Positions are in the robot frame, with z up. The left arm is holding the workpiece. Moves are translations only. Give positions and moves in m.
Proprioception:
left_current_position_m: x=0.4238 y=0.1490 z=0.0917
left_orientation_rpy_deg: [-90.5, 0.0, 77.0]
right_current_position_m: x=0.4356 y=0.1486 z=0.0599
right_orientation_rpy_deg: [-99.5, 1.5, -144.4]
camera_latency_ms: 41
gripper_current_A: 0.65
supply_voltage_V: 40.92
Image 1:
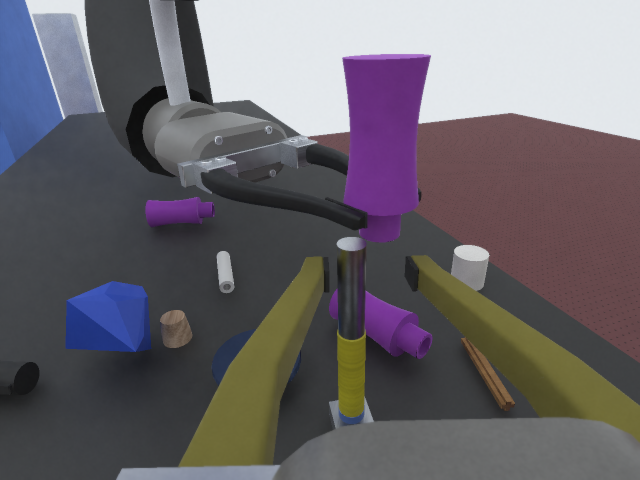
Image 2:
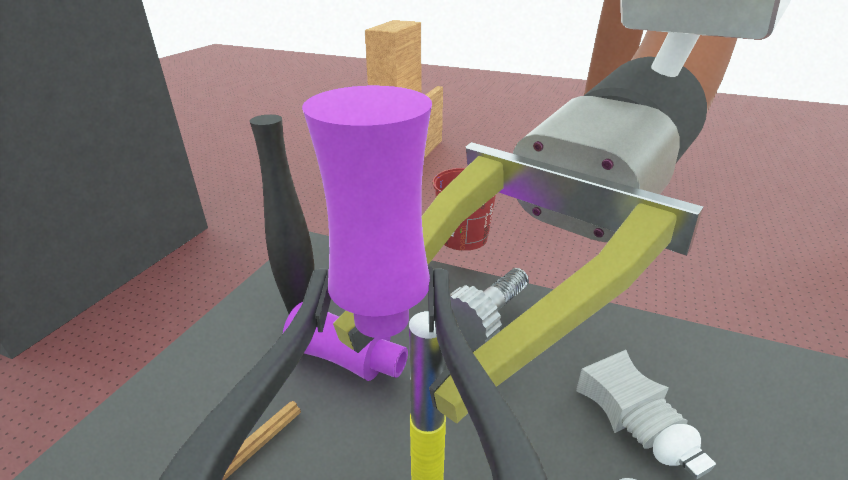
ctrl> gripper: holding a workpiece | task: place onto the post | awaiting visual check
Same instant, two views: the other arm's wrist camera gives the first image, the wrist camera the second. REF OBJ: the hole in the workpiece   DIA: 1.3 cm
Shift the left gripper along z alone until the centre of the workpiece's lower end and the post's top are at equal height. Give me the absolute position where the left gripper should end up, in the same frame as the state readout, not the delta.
x=0.4238 y=0.1490 z=0.0915
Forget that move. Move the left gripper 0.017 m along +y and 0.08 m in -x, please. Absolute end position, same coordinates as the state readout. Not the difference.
x=0.3438 y=0.1660 z=0.0917
